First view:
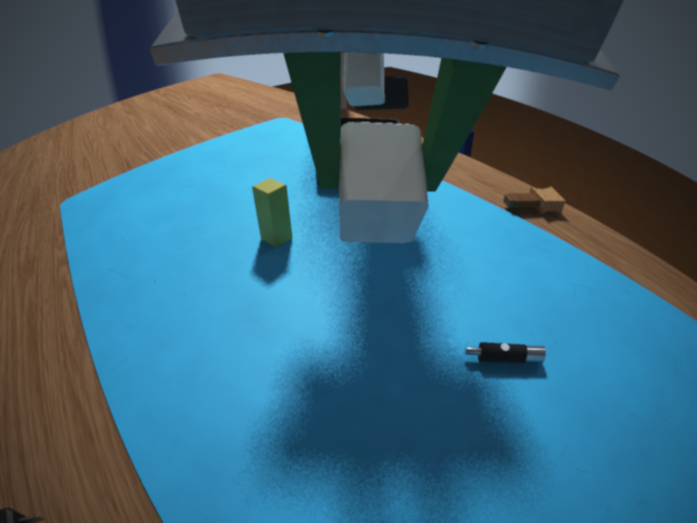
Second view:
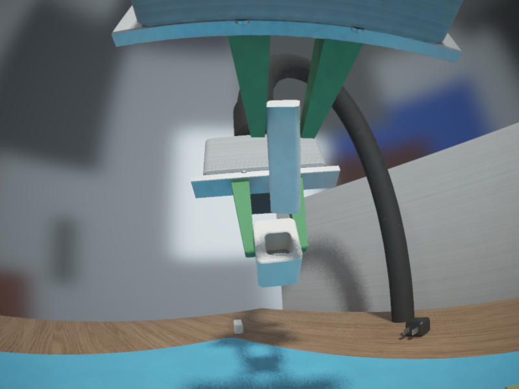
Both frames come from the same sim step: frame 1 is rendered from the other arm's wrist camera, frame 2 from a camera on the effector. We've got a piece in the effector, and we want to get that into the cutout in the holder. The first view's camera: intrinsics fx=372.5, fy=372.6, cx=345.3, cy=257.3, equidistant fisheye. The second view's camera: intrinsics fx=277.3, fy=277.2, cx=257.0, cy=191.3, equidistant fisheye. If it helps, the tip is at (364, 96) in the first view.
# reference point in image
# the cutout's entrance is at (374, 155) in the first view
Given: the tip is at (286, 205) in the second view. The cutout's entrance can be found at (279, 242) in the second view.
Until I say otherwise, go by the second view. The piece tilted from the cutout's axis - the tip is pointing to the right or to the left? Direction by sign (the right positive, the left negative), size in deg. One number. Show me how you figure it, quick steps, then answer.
Tip at (286, 205)
50 mm back along its center line: (283, 115)
If it were straight, that would be at (289, 124)
The difference has a component of 6.8 px to the left
At about 2.2 px/mm, that's 6.8 / 2.2 = 3.1 mm
Its tail end leans asin(3.1 / 50) = 4° that way, so its tip points to the right
=> 4
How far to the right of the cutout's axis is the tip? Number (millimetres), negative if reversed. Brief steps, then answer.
Tip at (286, 205), cutout at (279, 242)
Gap along the axis ≈ 28.3 mm
Pushed straight in, it lands at (283, 238)
Its miss has a component of 4.7 px to the right
Scale that way ≈ 1.62 px/mm
Offset = 4.7 / 1.62 = 2.9 mm
=> 2.9
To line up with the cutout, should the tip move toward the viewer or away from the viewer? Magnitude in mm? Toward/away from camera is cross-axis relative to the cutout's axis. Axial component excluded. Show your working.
The second view: tip at (286, 205), cutout at (279, 242)
The first view: tip at (364, 96), cutout at (374, 155)
Let g be the gap along the axis, d the offset away from the second view's camera, and s the offset to the right in the second view
s ≈ 2.9 mm
In the second view it looks 20.1 mm out along the axis: 0.61 g + 0.79 d - 0.01 s = 20.1
In the first view it looks 25.2 mm out along the axis: 0.82 g + 0.57 d - 0.05 s = 25.2
Solving: g = 28.5 mm, d = 3.5 mm
=> 3.5 mm toward
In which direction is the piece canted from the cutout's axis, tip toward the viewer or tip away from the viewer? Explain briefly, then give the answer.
Tip at (286, 205)
50 mm back along its center line: (283, 115)
If it were straight, that would be at (289, 124)
The difference has a component of 10.9 px away from the viewer
At about 1.0 px/mm, that's 10.9 / 1.0 = 10.9 mm
Its tail end leans asin(10.9 / 50) = 13° that way, so its tip points toward the viewer
=> toward
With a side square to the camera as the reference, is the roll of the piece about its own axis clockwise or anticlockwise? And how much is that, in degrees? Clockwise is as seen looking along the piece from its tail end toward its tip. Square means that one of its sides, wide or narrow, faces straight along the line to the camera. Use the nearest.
5 deg clockwise
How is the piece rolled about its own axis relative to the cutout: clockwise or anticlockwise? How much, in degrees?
14 deg clockwise
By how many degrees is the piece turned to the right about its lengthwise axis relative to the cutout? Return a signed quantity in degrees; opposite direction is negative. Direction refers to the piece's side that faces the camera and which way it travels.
-14
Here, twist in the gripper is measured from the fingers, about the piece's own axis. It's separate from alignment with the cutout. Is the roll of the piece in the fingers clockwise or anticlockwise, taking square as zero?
clockwise
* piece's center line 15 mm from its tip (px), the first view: (364, 67)
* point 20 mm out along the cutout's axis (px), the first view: (372, 116)
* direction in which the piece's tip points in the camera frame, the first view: [-0.03, 0.99, -0.11]
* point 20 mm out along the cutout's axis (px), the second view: (280, 220)
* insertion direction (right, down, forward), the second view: [0.03, 0.74, 0.67]
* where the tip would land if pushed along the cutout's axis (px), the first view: (365, 150)
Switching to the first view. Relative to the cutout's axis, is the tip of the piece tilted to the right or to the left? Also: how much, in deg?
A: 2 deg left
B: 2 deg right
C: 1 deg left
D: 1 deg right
A
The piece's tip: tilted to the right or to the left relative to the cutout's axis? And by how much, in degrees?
2 deg left
